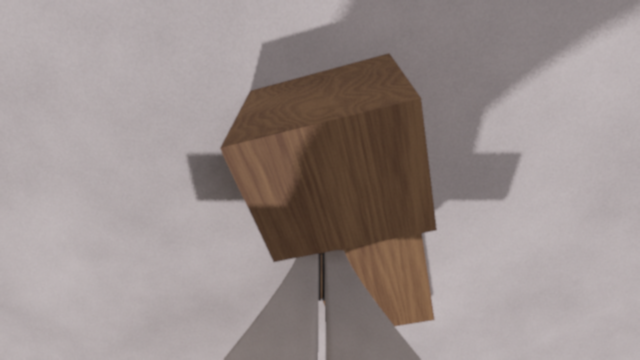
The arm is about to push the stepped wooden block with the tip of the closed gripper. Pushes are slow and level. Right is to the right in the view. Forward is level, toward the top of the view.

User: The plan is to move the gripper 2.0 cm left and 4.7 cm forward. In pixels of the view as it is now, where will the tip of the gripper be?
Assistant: (250, 132)

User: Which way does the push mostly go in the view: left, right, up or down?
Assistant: up

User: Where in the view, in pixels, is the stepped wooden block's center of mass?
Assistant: (349, 201)

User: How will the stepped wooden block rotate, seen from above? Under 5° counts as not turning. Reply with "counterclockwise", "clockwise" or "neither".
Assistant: clockwise
